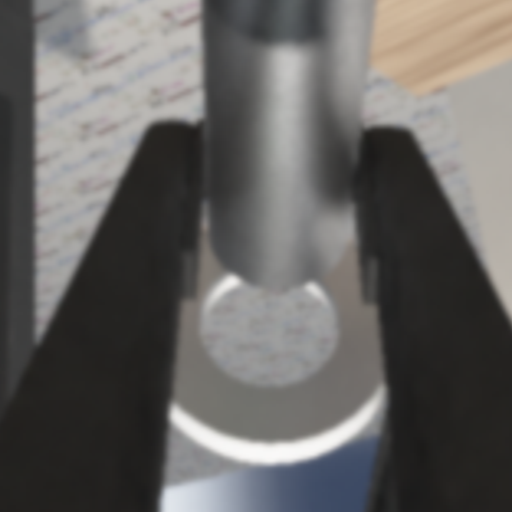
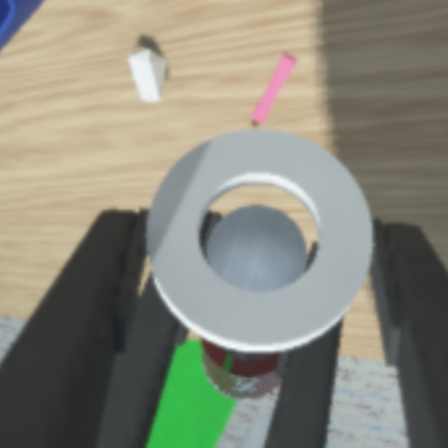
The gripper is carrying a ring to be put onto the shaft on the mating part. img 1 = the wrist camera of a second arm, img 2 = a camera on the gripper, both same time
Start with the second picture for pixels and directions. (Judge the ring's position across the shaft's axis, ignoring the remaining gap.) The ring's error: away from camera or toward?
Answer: Toward the camera.
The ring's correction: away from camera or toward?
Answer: Away from the camera.
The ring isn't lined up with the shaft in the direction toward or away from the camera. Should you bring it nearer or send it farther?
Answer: Farther
